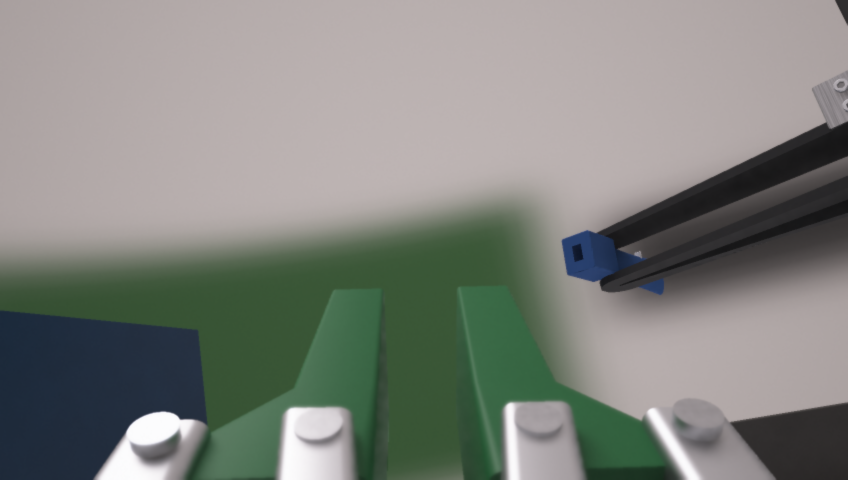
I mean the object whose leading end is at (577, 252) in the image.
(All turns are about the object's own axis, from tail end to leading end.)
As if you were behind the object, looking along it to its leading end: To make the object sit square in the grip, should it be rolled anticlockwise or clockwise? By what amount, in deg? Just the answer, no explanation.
clockwise, 4.5°
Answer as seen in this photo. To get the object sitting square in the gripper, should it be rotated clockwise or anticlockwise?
anticlockwise
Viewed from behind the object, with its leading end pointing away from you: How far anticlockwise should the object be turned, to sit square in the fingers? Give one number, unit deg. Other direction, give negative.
-4.5
